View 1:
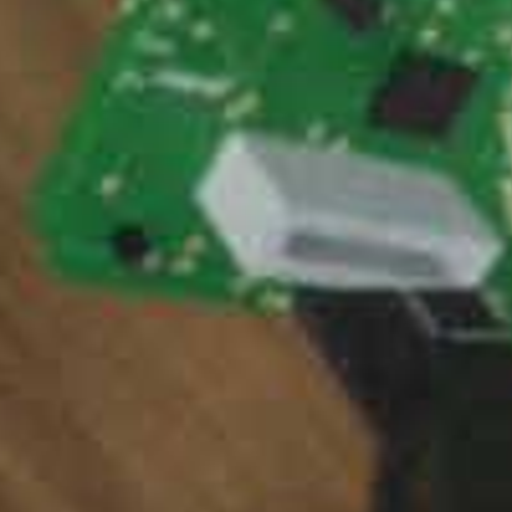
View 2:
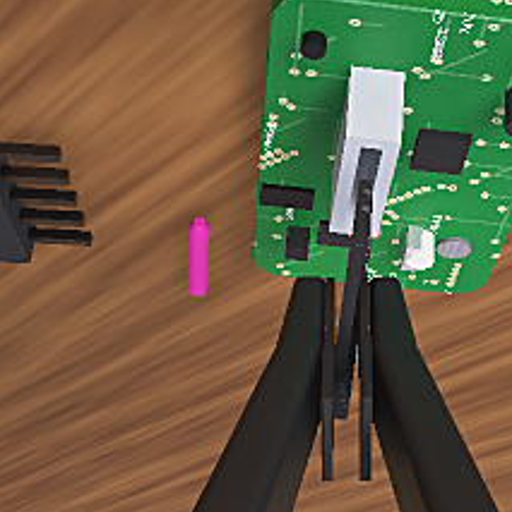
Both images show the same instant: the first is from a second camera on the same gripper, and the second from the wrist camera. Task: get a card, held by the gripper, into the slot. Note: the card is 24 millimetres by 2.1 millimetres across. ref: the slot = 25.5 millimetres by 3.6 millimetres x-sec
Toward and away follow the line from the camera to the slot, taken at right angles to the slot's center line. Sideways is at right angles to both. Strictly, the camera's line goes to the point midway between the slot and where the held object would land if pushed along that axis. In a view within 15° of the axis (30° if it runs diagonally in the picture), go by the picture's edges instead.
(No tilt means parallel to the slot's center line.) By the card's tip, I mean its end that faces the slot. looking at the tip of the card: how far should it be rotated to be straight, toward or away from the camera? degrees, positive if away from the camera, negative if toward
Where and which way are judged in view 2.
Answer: +3.4°

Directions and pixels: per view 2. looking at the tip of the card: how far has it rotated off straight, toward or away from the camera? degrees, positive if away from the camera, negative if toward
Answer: -3.4°

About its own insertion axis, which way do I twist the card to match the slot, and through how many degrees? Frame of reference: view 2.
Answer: Clockwise, through 5.9 degrees.

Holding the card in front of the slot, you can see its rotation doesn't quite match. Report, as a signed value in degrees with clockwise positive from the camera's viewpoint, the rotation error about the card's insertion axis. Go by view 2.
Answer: -5.9 degrees

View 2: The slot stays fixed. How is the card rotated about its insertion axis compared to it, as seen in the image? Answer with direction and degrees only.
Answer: counterclockwise 5.9 degrees

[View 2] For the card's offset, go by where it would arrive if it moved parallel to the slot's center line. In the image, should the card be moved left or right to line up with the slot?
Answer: Left

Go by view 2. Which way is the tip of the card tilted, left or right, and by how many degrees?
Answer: Right, 3.9 degrees

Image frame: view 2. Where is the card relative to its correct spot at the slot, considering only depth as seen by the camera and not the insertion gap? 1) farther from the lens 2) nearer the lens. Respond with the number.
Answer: 2
